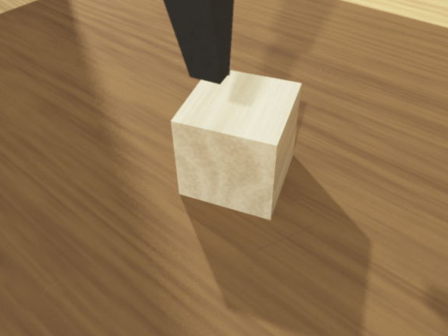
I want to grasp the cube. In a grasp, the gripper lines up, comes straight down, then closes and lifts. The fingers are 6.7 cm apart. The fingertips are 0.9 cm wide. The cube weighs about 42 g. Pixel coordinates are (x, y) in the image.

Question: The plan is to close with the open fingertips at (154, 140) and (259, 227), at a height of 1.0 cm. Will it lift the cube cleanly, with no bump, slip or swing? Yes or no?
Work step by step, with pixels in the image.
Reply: Way in: clear.
The fingers overlap it by 3.1 cm from their tips.
They meet a corner or a slope.
That's too steep for friction to hold.
Answer: No
